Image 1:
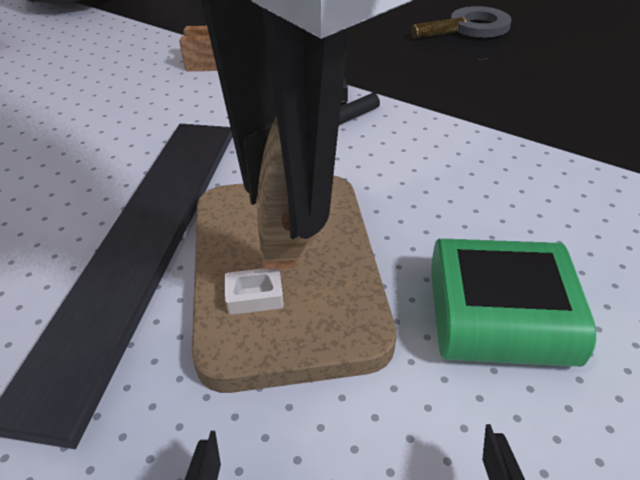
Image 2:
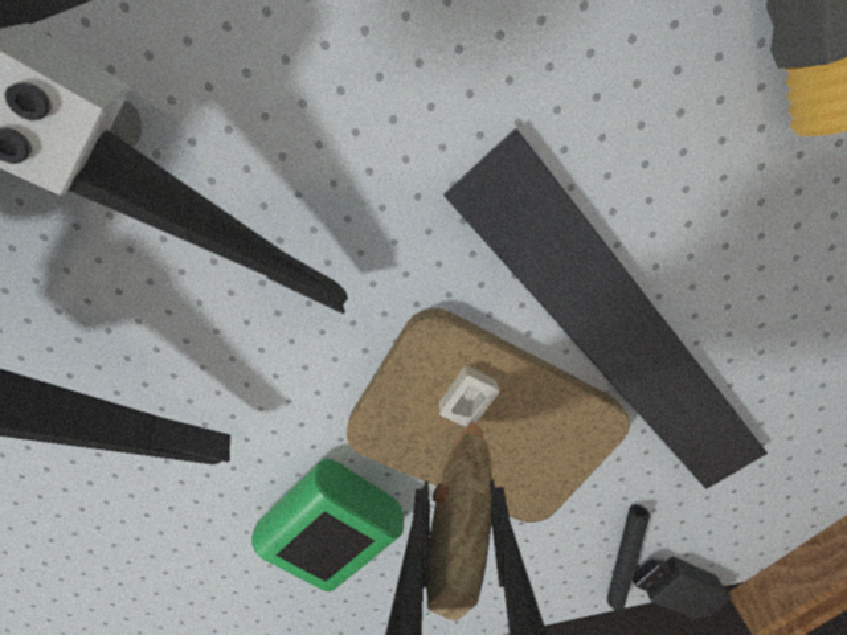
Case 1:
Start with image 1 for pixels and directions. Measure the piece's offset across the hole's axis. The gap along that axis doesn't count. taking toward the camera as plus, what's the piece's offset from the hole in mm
-5 mm
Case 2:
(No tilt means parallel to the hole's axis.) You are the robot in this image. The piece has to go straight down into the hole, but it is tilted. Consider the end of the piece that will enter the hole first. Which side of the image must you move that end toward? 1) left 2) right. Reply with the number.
2
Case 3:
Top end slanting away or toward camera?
toward
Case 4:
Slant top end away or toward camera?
away
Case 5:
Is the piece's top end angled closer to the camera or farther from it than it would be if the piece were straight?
It's angled closer to the camera.
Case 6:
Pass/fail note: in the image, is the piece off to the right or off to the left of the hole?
Off to the right
